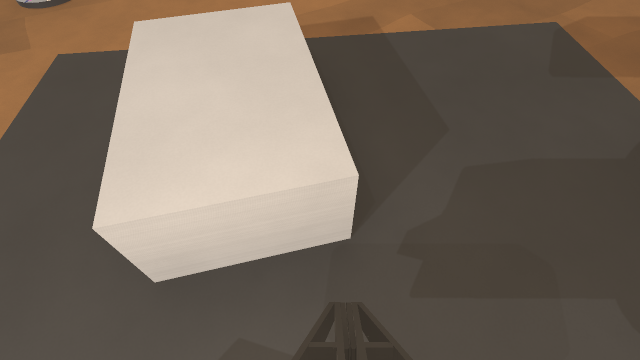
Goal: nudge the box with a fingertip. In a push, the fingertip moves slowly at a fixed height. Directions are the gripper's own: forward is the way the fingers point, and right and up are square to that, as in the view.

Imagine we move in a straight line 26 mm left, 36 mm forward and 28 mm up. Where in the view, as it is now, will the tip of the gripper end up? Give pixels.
(275, 192)

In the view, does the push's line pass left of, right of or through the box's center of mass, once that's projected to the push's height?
Through it

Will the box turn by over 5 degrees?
No

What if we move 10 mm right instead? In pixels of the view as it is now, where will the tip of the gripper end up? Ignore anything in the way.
(377, 310)

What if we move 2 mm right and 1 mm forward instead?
(350, 309)
